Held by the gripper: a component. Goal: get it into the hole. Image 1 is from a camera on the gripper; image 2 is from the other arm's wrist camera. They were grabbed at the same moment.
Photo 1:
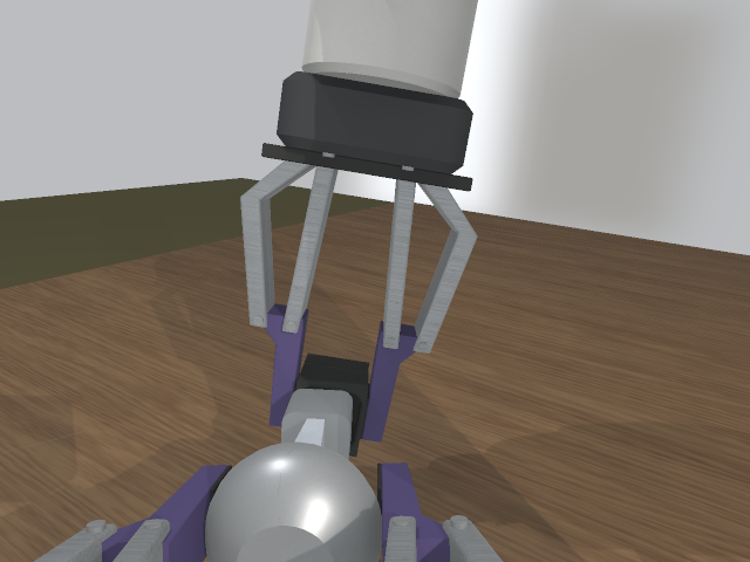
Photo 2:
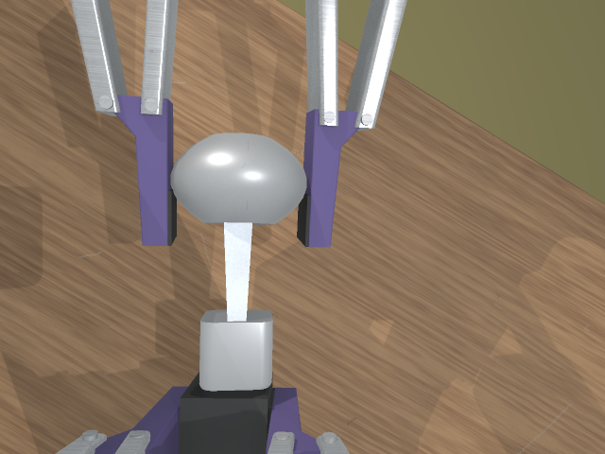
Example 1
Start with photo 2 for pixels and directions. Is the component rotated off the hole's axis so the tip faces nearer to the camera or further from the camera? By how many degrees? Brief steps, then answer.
If it were straight, the component would be seen about 72° from end-on
It's seen about 72° from end-on
Its back end leans 72 - 72 = 0°
=> 0°
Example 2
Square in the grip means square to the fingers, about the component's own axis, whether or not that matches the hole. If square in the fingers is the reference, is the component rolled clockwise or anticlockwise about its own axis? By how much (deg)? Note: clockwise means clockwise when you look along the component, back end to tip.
4° clockwise
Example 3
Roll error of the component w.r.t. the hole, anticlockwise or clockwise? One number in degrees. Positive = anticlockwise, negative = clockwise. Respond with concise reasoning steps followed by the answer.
Across its tip, its midline runs from (203, 379) to (269, 377)
Matched to the hole, that would run from (204, 378) to (269, 379)
So it's rolled about 6° anticlockwise
=> 6
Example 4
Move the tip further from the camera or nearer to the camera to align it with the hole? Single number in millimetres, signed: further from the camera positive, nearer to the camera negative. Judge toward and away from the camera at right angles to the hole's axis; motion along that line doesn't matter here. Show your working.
Photo 2: tip at (236, 378), hole at (230, 383)
Photo 1: tip at (321, 416), hole at (327, 419)
Let g be the gap along the axis, d the offset away from photo 2's camera, and s the offset to the right in photo 2
s ≈ 2.3 mm
In photo 2 it looks 1.7 mm out along the axis: 0.95 g + 0.33 d = 1.7
In photo 1 it looks -0.9 mm out along the axis: 0.44 g + 0.88 d + 0.16 s = -0.9
Solving: g = 2.8 mm, d = -2.8 mm
=> 2.8
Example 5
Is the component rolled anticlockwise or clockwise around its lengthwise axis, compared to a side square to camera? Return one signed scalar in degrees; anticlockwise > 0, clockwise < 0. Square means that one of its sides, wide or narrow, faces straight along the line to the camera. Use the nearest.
-2
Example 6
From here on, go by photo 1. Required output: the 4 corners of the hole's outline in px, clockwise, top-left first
(300, 386), (362, 396), (353, 452), (292, 443)
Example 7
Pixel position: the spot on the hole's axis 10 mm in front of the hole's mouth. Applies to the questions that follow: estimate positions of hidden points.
(325, 430)
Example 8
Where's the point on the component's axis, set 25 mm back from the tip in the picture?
(315, 444)
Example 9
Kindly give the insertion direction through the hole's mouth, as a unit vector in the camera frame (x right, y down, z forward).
[0.00, -0.20, 0.98]
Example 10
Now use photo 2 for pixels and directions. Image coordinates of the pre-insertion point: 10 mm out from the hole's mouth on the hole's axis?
(231, 358)
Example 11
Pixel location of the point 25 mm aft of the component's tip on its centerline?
(237, 317)
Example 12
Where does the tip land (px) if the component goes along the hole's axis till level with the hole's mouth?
(236, 385)
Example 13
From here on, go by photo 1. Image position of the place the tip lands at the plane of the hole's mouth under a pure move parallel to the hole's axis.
(322, 414)
